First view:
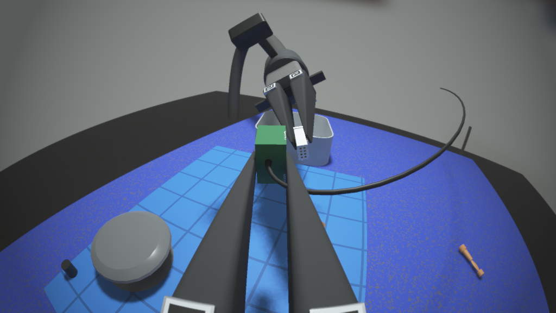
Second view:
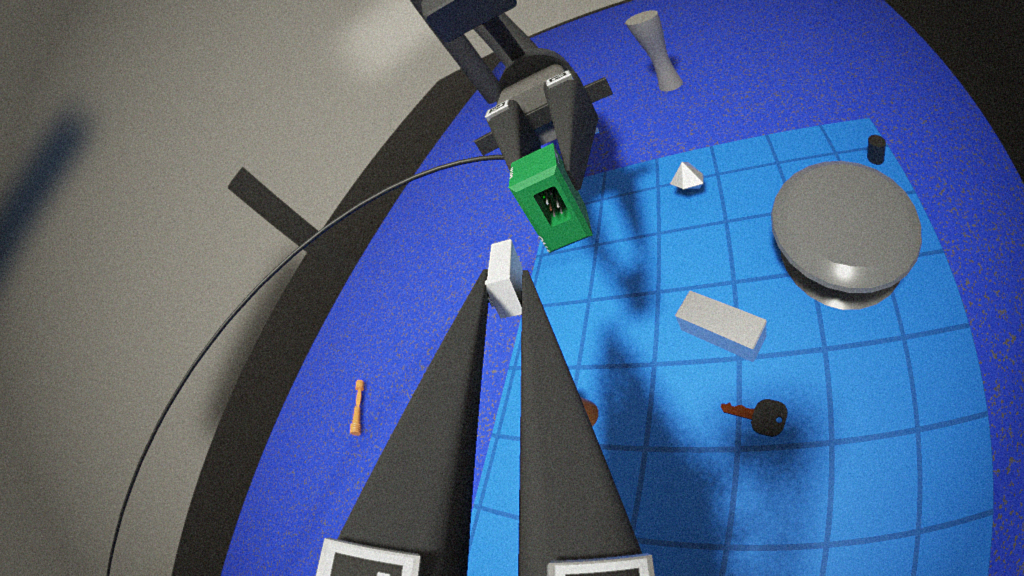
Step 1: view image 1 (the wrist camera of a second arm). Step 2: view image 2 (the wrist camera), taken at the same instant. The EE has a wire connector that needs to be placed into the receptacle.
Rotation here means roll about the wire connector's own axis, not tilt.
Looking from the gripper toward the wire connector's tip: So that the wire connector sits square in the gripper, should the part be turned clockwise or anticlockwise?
Clockwise

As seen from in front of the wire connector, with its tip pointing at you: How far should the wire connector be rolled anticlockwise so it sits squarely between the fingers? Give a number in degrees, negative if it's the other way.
19
